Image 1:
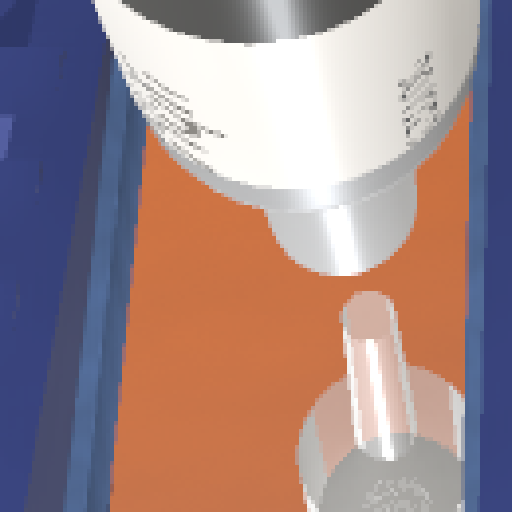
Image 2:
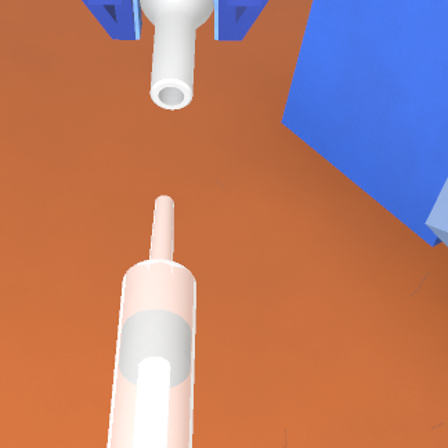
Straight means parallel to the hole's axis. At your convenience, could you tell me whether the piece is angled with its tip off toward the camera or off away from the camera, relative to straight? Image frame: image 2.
Away
